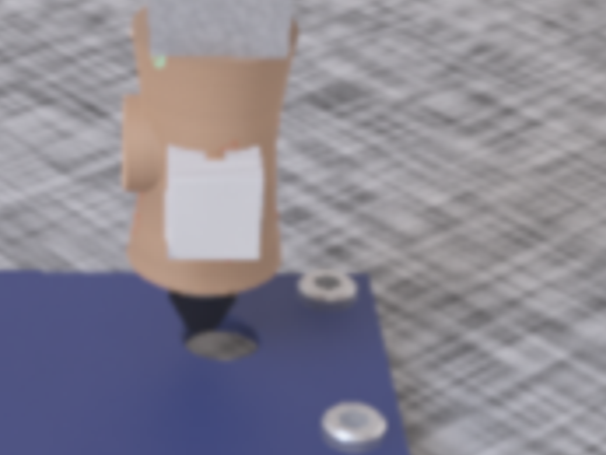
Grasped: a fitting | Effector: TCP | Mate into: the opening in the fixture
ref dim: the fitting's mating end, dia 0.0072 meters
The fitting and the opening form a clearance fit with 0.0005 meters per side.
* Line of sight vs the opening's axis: 57.4°
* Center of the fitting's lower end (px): (201, 324)
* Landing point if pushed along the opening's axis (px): (200, 347)
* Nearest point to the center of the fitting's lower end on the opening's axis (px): (223, 312)
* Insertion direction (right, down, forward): [-0.05, 0.79, 0.61]
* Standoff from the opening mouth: 2.9 mm
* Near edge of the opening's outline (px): (220, 357)
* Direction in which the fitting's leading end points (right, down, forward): [-0.05, 0.79, 0.61]
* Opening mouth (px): (221, 336)
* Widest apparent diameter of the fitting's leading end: 35 px
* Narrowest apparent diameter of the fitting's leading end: 19 px
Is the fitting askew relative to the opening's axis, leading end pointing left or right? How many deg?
0.0°
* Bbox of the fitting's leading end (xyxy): [183, 314, 218, 333]
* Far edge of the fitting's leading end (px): (201, 314)
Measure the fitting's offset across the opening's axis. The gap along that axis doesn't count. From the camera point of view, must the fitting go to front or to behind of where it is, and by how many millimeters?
To behind, 2.4 mm
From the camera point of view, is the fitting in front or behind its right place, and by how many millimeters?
In front, 2.4 mm
